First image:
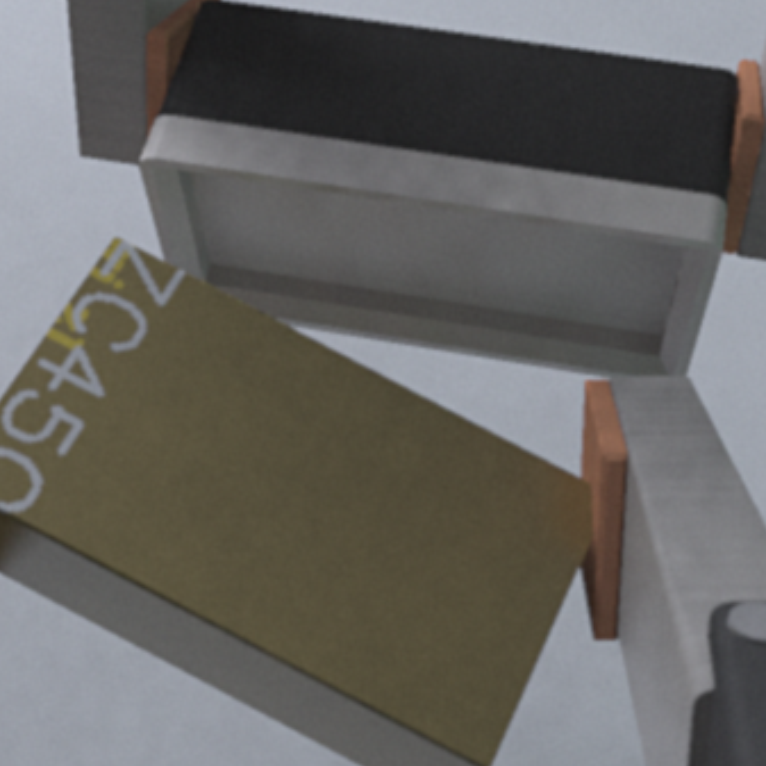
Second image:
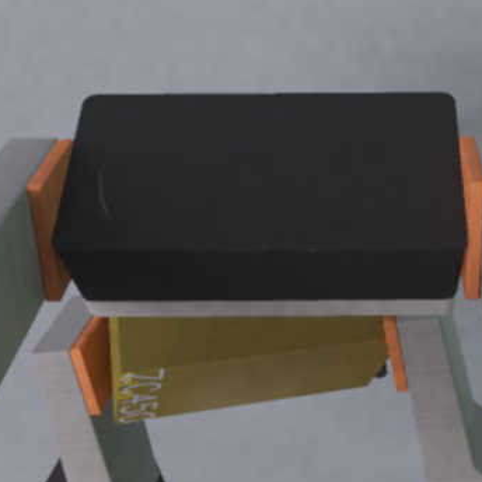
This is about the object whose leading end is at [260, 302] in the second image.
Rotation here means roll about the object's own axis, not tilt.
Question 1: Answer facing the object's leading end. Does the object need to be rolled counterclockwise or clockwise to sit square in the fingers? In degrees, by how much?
clockwise, 12 degrees
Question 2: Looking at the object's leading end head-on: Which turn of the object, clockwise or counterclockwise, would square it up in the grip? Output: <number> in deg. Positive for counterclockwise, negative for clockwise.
-12
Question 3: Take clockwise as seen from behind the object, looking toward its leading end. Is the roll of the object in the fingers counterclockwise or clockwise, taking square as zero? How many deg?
clockwise, 12 degrees
